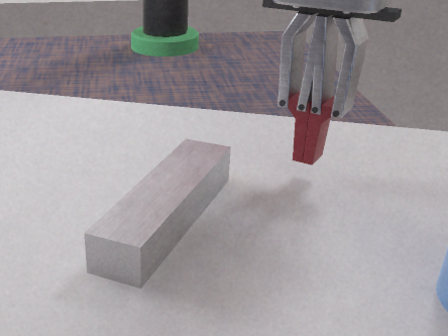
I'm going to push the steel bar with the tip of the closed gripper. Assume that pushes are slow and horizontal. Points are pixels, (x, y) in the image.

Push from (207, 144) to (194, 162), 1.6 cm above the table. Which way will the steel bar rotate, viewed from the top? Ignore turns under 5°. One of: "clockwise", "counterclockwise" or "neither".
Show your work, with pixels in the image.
In the image, it goes mostly down.
The center of mass is at (166, 203).
The push's line passes through the center of mass.
Pushing down, through the center of mass, slides it with almost no turn.
Answer: neither
